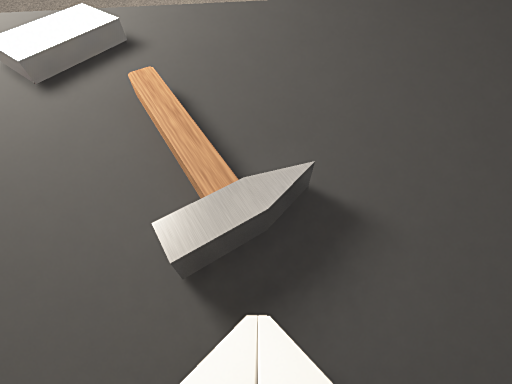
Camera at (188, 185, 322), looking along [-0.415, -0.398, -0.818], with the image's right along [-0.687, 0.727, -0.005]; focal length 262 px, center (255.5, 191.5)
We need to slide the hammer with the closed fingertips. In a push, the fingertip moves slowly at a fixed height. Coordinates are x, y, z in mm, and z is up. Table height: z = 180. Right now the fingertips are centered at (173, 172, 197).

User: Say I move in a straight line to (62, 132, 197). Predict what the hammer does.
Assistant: It slides along with almost no turn.
